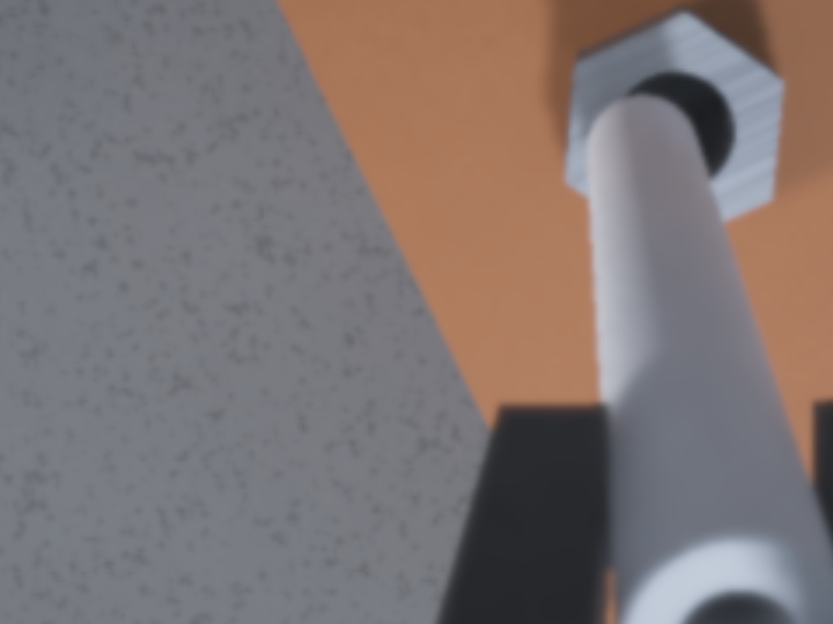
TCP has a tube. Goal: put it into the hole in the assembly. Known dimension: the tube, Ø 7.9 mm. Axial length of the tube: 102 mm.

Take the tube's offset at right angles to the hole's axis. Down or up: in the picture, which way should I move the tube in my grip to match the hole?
up
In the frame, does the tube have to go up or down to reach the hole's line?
It has to go up in the frame.
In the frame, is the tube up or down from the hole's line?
It's down from the line in the frame.
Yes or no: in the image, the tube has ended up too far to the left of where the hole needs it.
Yes
